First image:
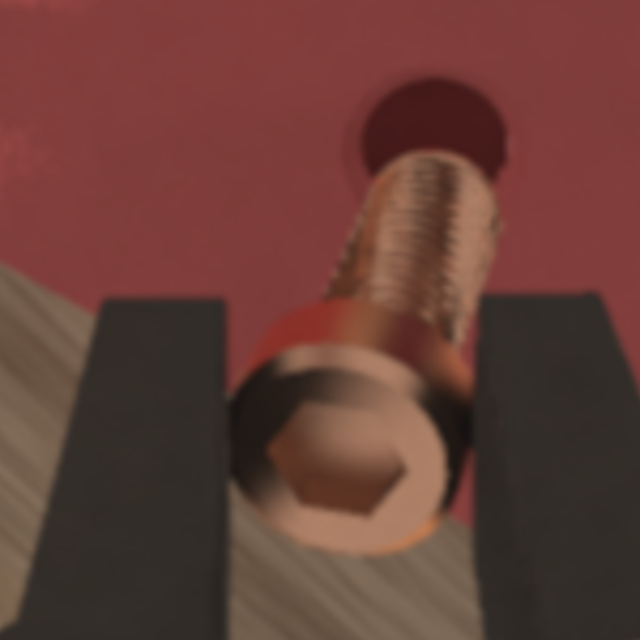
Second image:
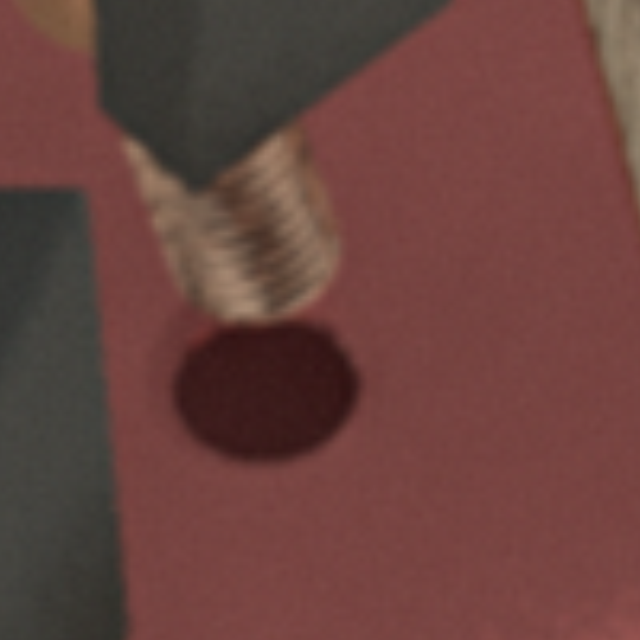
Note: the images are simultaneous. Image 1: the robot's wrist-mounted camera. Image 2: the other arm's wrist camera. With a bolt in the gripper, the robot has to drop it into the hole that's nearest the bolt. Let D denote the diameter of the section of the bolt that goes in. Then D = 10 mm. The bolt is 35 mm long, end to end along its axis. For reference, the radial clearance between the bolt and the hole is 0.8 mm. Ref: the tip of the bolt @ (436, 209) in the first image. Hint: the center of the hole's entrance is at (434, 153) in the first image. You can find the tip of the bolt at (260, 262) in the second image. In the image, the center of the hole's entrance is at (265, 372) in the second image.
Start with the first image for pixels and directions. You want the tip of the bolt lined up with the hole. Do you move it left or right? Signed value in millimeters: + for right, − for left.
0
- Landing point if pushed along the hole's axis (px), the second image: (268, 369)
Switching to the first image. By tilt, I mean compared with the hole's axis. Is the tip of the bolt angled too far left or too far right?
Too far right
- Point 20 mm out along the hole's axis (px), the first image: (439, 259)
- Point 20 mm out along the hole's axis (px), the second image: (251, 187)
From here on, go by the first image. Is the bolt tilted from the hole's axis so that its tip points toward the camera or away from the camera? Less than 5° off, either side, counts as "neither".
neither
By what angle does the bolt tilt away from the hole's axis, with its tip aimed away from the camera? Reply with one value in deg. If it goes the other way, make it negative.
-3.5
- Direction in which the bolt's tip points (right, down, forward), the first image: [0.23, -0.46, 0.86]
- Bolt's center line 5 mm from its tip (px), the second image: (242, 210)
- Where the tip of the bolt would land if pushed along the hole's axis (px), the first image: (434, 149)
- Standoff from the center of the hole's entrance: 12 mm
